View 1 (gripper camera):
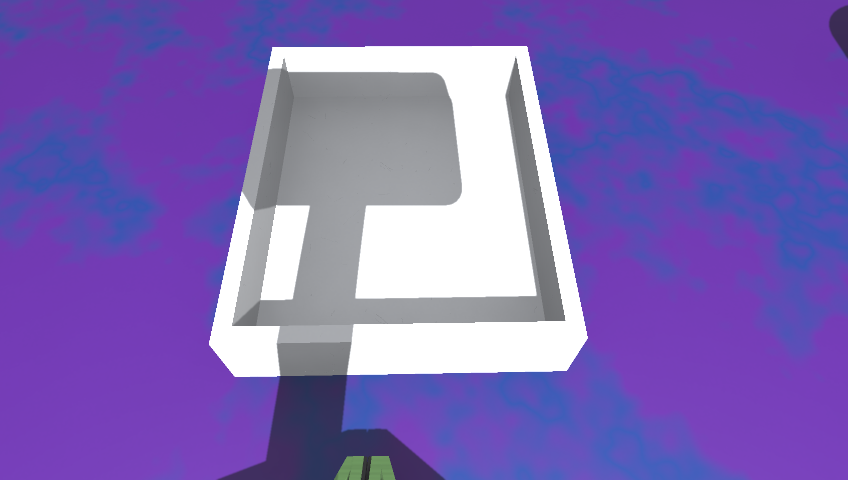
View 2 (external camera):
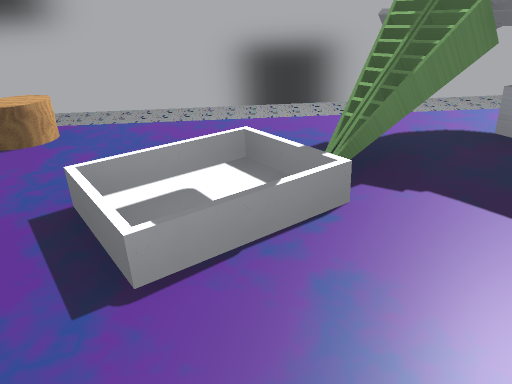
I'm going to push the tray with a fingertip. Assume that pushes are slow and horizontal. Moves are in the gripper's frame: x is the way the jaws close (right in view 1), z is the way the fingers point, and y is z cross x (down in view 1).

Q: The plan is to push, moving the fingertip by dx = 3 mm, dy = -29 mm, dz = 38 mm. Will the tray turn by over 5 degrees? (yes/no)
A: no

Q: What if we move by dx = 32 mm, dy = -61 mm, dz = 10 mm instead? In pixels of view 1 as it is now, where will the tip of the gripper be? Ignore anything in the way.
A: (531, 172)
